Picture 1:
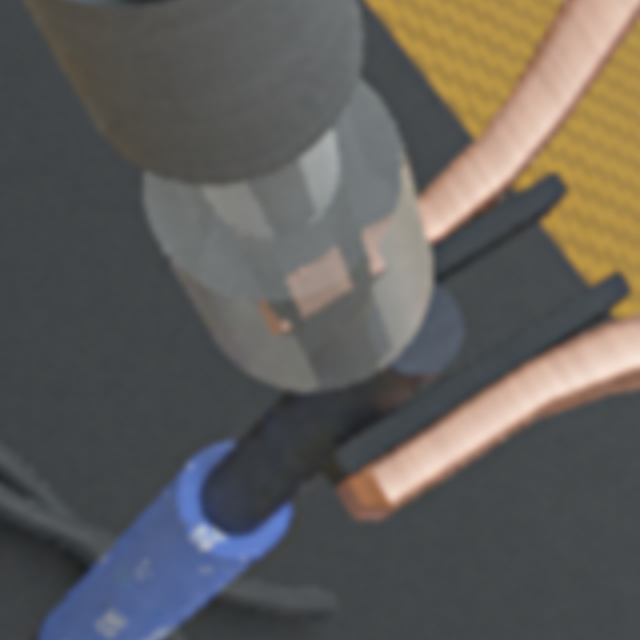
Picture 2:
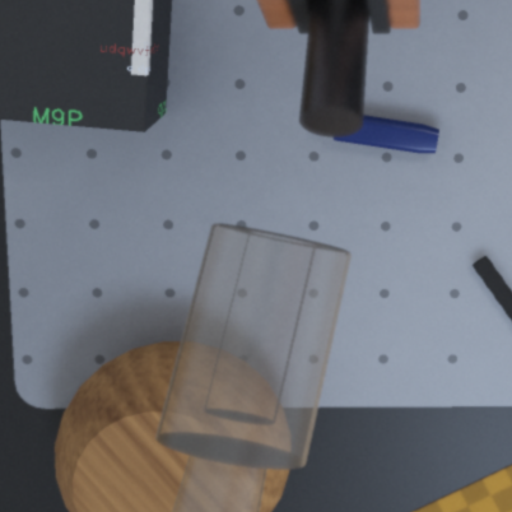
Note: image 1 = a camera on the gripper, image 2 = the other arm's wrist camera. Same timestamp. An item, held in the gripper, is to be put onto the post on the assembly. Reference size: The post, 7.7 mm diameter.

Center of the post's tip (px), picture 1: (416,326)
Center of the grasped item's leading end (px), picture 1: (316,275)
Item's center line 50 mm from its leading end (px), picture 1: (216,40)
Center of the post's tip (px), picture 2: (331,122)
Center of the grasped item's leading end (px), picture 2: (282,238)
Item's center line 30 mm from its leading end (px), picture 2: (219,498)
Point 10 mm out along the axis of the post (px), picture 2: (325,197)
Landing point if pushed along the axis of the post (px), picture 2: (291,155)
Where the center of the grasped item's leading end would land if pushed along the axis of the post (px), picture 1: (282,314)

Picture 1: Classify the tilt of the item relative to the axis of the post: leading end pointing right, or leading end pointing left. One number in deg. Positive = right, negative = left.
20

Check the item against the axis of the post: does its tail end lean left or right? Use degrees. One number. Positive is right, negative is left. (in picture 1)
-20

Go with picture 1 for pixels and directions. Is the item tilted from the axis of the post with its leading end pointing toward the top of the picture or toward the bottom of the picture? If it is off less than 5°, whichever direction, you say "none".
none

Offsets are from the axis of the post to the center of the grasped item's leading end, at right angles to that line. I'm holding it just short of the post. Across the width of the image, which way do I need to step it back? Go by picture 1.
To the right.

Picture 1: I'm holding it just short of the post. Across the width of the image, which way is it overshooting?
To the left.

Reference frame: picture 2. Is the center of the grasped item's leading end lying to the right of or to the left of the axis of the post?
Left

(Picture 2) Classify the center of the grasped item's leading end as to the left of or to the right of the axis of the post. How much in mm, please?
Left, 5 mm
